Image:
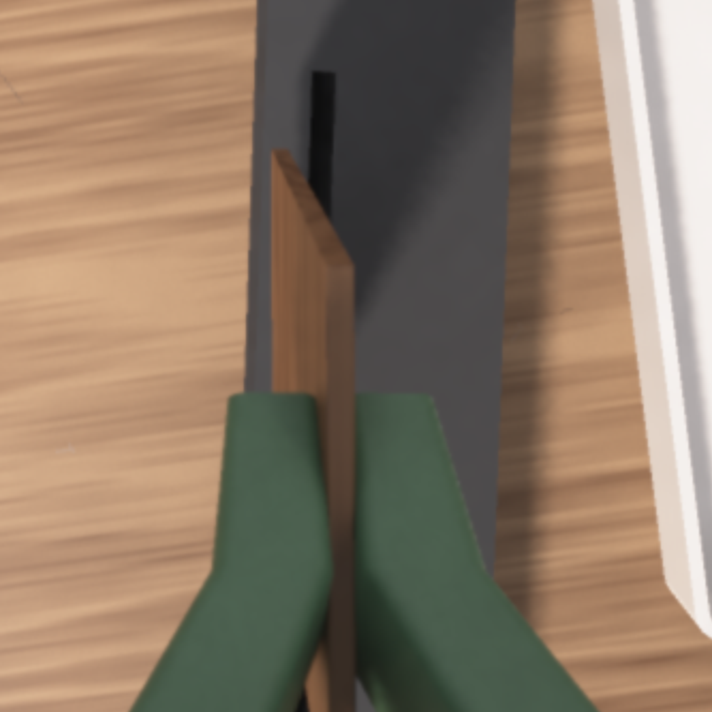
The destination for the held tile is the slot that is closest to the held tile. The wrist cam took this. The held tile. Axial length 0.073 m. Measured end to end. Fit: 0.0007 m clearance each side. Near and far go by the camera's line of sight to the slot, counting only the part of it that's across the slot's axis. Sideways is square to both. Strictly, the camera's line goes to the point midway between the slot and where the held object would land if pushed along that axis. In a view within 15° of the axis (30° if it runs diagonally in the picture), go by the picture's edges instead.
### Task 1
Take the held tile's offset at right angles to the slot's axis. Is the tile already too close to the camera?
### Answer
No

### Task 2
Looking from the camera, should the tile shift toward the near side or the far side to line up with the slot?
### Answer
Near side

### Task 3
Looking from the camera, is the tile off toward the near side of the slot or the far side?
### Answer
Far side

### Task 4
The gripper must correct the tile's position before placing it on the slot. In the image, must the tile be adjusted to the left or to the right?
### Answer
To the right

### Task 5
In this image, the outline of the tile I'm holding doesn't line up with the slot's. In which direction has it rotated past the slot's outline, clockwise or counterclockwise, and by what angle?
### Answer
Counterclockwise, 2°.

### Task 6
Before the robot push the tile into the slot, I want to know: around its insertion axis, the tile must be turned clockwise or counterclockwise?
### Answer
Clockwise

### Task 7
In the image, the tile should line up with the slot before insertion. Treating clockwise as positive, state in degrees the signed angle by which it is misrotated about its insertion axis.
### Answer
-2°
